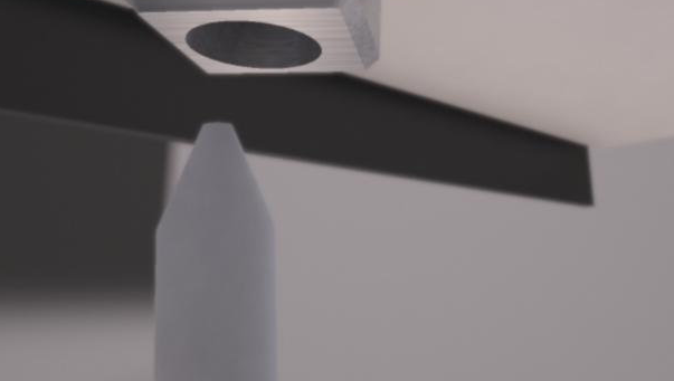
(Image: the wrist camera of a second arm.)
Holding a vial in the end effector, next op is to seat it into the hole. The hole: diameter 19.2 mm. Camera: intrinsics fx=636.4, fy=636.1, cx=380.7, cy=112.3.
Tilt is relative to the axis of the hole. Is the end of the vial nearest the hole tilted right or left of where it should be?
left
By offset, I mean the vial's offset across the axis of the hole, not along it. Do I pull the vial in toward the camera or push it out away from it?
Pull it in toward the camera, 1.9 mm.
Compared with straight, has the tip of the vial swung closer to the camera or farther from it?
closer
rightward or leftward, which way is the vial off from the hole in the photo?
leftward
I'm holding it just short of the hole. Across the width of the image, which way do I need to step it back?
To the right.
